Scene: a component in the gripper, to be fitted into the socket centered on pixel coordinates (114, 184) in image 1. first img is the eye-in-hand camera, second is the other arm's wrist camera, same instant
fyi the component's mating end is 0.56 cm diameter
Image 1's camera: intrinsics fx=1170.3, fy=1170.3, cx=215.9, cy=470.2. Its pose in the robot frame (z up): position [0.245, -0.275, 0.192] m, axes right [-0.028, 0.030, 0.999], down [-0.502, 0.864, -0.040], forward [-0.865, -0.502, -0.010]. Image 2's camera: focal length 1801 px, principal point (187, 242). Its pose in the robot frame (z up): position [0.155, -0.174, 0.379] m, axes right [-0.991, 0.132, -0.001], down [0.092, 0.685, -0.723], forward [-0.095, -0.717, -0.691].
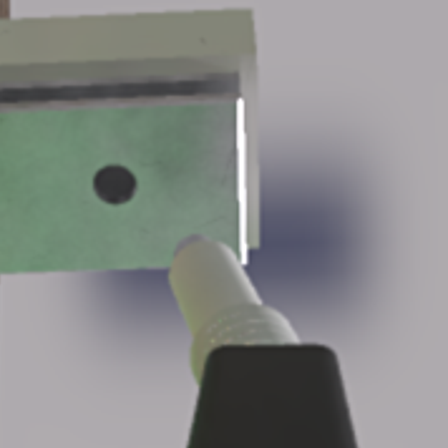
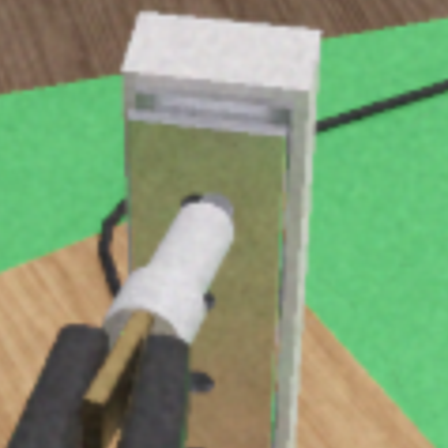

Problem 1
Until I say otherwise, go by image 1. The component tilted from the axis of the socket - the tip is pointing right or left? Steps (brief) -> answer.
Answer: Tip at (194, 252)
20 mm back along its center line: (227, 320)
If it were straight, that would be at (195, 341)
The difference has a component of 30.7 px right
At about 8.25 px/mm, that's 30.7 / 8.25 = 3.7 mm
Its tail end leans asin(3.7 / 20) = 11° that way, so its tip points left
So: left
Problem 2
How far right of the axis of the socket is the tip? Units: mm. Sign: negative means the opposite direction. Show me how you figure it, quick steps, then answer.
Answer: Tip at (194, 252), socket at (114, 184)
Gap along the axis ≈ 11.0 mm
Pushed straight in, it lands at (193, 210)
Its miss has a component of 79.7 px right
Scale that way ≈ 7.17 px/mm
Offset = 79.7 / 7.17 = 11.1 mm
So: 11.1
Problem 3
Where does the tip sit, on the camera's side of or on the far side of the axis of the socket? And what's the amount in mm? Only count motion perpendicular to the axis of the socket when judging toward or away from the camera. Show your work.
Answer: Image 1: tip at (194, 252), socket at (114, 184)
Image 2: tip at (216, 208), socket at (198, 208)
Let g be the gap along the axis, d the offset away from image 1's camera, and s the offset to the right in image 1
s ≈ 11.1 mm
In image 1 it looks 7.6 mm out along the axis: 0.49 g + 0.87 d - 0.06 s = 7.6
In image 2 it looks -0.7 mm out along the axis: 0.69 g - 0.05 d - 0.72 s = -0.7
Solving: g = 10.8 mm, d = 3.4 mm
So: far side, 3.4 mm
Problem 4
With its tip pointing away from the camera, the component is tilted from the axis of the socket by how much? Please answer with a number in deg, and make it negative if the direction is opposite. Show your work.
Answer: Tip at (194, 252)
20 mm back along its center line: (227, 320)
If it were straight, that would be at (195, 341)
The difference has a component of 19.4 px towards the camera
At about 6.76 px/mm, that's 19.4 / 6.76 = 2.9 mm
Its tail end leans asin(2.9 / 20) = 8° that way, so its tip points away from the camera
So: 8
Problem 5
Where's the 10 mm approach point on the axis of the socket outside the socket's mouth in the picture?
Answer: (111, 222)
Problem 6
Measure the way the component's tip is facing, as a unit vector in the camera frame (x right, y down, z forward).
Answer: [-0.21, -0.56, 0.80]
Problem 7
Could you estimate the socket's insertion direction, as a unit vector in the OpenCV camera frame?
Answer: [-0.02, -0.68, 0.74]
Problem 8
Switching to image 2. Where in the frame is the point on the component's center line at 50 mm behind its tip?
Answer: (114, 390)
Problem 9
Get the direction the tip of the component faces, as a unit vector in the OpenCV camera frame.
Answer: [0.28, -0.50, 0.82]
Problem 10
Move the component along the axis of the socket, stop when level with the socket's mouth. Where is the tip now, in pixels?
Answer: (226, 162)
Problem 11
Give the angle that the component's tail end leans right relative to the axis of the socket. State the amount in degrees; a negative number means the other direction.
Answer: -9
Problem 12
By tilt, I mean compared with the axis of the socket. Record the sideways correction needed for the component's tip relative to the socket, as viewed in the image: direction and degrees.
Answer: Left, 9°
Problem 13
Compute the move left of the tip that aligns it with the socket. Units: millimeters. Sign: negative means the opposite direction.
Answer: 2.7
